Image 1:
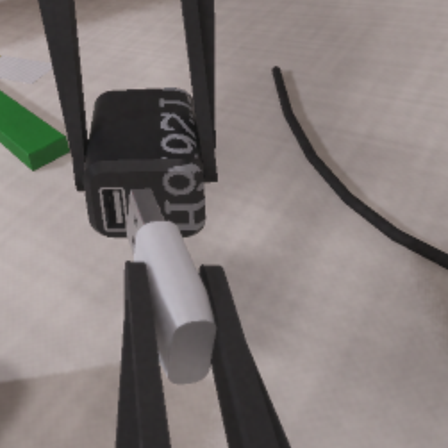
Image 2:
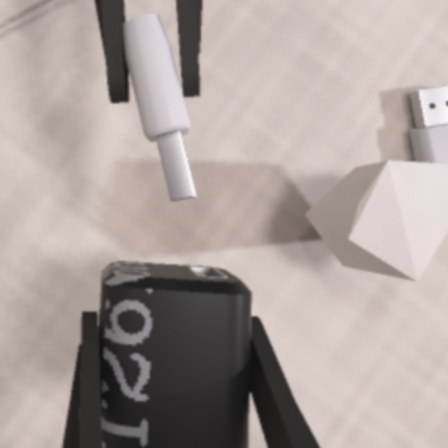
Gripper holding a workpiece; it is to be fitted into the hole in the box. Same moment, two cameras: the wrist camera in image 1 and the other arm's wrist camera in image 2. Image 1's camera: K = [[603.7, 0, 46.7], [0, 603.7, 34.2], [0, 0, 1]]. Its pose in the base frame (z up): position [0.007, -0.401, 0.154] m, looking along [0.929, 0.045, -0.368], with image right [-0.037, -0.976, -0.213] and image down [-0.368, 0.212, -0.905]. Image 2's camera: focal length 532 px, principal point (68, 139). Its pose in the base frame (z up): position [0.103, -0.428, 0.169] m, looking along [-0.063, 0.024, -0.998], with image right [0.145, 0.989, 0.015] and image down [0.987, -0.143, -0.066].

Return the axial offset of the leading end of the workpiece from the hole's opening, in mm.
15
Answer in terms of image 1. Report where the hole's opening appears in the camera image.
(114, 209)
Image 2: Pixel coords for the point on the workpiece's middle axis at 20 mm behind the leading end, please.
(158, 94)
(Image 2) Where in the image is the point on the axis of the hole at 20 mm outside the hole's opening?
(209, 174)
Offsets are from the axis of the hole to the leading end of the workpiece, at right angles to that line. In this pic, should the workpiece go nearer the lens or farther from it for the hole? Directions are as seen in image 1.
Farther
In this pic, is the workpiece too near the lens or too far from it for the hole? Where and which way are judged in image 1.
Too near
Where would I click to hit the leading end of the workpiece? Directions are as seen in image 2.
(183, 198)
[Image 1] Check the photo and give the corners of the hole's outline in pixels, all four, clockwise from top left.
(101, 189), (121, 189), (126, 229), (106, 229)
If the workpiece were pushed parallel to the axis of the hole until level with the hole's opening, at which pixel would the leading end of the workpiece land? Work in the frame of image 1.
(139, 167)
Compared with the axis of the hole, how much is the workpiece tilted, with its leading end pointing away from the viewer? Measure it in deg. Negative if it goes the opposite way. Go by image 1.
1
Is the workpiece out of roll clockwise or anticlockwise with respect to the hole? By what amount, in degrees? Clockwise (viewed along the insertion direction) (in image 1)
9° clockwise
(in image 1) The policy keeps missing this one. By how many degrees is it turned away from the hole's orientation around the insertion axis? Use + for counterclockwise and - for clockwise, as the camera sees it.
-9°
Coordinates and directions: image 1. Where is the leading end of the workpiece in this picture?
(138, 211)
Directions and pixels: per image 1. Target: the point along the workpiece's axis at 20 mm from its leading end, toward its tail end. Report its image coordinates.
(166, 286)
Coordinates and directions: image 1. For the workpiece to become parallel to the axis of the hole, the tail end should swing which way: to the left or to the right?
left
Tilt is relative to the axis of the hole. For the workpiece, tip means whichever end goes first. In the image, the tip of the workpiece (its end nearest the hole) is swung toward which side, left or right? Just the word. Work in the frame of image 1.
left
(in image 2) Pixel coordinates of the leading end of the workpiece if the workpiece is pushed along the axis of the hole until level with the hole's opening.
(180, 279)
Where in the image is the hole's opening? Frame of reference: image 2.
(206, 271)
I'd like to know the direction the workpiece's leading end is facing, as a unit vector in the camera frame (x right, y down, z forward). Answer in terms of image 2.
[0.21, 0.97, -0.12]
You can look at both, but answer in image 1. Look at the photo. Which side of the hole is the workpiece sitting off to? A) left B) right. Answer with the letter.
B
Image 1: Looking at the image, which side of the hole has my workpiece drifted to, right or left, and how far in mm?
Right, 5 mm
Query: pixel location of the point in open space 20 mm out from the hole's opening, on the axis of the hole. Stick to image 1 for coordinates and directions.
(109, 274)
